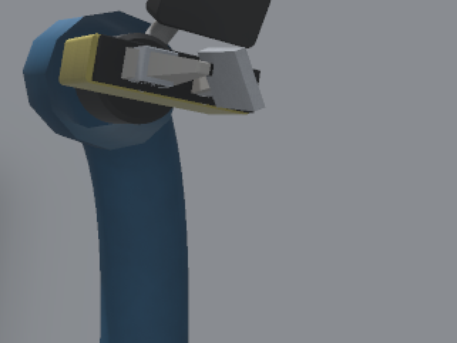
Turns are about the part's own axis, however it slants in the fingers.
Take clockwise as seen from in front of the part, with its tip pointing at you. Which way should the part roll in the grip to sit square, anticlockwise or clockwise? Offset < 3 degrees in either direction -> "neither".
clockwise
